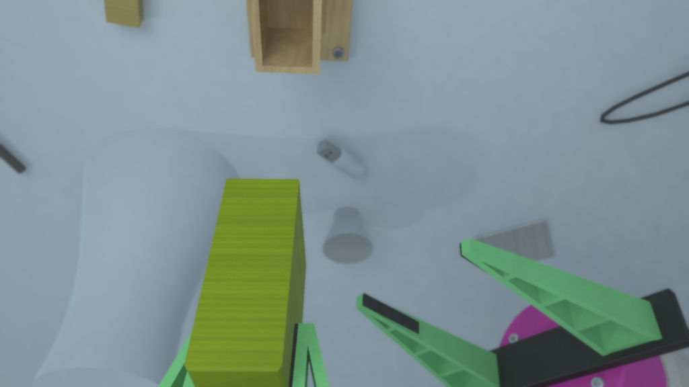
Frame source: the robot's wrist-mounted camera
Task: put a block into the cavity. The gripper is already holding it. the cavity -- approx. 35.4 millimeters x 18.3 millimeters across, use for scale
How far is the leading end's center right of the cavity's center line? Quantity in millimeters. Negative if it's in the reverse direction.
1

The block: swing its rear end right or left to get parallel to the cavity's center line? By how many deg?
Right, 1 degree

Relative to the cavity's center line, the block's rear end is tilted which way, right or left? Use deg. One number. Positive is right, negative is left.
-1

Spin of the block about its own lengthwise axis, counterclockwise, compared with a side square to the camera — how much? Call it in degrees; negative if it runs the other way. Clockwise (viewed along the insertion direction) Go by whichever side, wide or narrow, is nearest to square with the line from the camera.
11

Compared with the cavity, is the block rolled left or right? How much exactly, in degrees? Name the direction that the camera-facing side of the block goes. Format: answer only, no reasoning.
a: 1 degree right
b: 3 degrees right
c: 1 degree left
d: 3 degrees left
d

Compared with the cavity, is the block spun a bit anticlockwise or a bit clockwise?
anticlockwise

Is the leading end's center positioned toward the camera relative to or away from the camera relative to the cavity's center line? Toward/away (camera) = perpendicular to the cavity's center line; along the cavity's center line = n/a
Away
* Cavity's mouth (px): [286, 22]
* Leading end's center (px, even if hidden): [270, 223]
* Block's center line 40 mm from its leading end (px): [250, 368]
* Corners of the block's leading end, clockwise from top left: [230, 178], [296, 179], [303, 261], [248, 260]
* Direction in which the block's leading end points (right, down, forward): [0.00, -0.73, 0.69]
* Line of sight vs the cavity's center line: 29 degrees
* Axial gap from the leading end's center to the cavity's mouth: 80 mm
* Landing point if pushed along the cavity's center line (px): [286, 56]
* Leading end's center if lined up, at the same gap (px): [268, 188]
